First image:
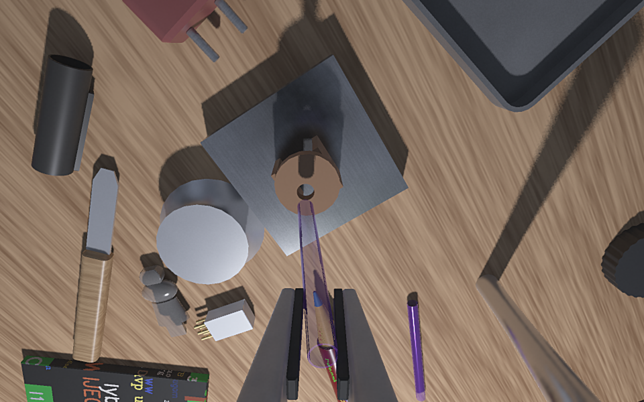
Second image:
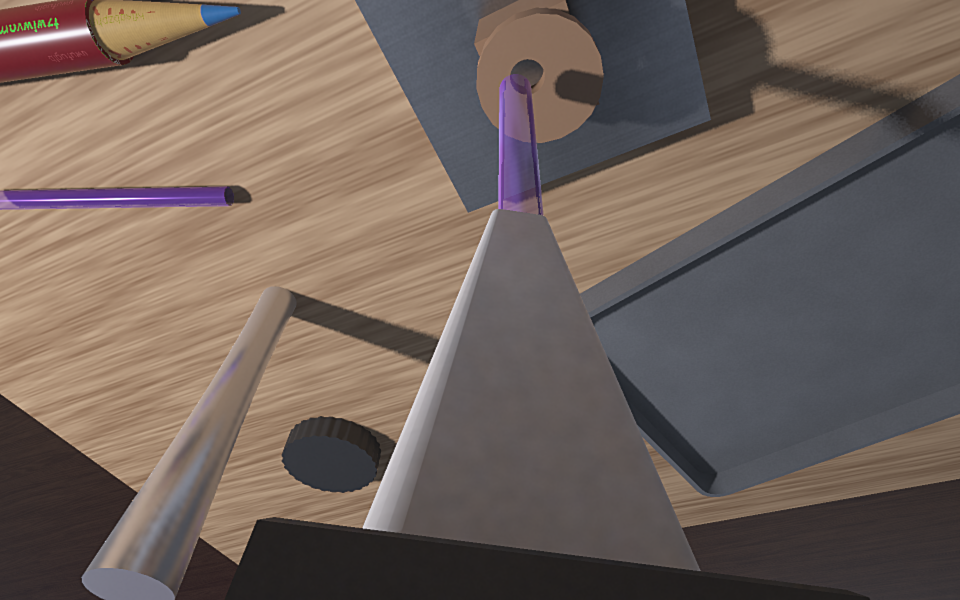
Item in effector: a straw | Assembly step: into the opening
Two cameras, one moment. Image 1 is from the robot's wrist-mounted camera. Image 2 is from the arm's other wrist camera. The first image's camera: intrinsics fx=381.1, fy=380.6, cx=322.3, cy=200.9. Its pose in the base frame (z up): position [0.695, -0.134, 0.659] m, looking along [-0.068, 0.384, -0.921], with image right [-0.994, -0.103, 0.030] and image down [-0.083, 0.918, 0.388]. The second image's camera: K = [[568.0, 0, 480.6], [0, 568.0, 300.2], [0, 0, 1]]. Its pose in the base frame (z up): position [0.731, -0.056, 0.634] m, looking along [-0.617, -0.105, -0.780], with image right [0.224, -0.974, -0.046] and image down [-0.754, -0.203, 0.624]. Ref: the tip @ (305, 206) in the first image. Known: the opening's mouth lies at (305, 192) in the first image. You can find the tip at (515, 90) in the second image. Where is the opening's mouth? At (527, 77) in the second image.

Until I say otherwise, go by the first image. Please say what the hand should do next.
Tilt the straw's tail end 3 degrees to the left, pivoting on its tip. Shift the straw 2.9 mm nearer to the camera. Then guide it straight in.
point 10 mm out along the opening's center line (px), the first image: (305, 200)
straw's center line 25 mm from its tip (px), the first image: (308, 231)
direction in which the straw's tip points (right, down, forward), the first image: [-0.09, -0.36, 0.93]
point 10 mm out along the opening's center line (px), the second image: (528, 91)
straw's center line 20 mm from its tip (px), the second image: (517, 130)
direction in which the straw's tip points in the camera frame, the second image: [0.03, -0.67, 0.74]
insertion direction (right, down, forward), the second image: [0.05, -0.62, 0.78]
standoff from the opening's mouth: 10.3 mm
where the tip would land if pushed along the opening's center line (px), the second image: (515, 75)
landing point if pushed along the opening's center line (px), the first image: (305, 197)
